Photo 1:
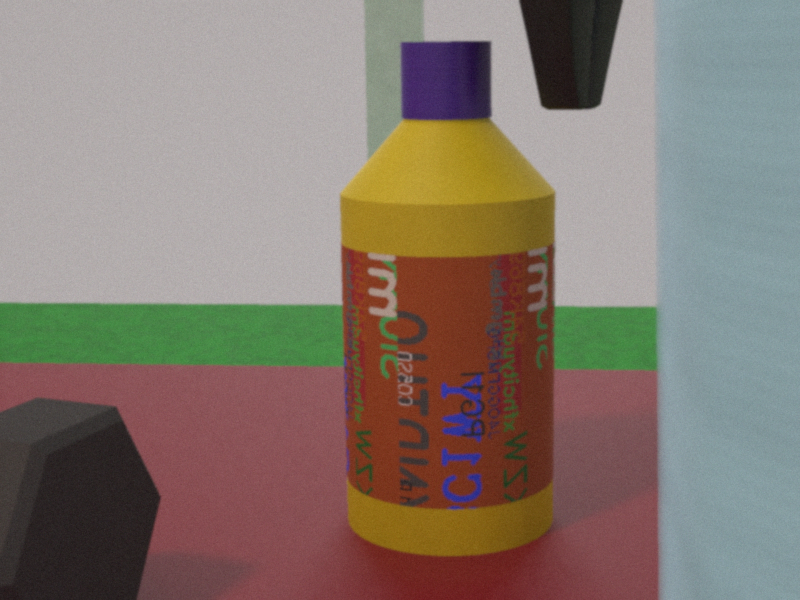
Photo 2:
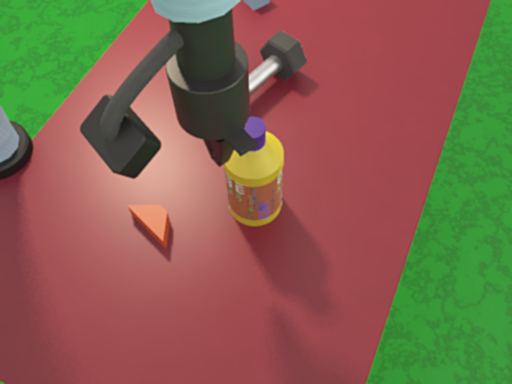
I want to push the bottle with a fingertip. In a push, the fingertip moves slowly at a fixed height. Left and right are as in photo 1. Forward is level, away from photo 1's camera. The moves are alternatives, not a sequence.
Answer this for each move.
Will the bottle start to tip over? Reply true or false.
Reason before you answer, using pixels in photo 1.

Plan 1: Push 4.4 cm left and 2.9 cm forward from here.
Center of mass: [448, 331]
Path: [571, 109] to [418, 106]
The push is 13.3 cm up, and the edge of the base is 3.4 cm past the center of mass.
Tipping takes table friction over about 0.3, and most tables have more.
Answer: true

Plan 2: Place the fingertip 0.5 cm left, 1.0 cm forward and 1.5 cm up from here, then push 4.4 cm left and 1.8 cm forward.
Center of mass: [448, 331]
Path: [551, 57] to [404, 59]
The push is 14.8 cm up, and the edge of the base is 3.4 cm past the center of mass.
Tipping takes table friction over about 0.2, and most tables have more.
Answer: true
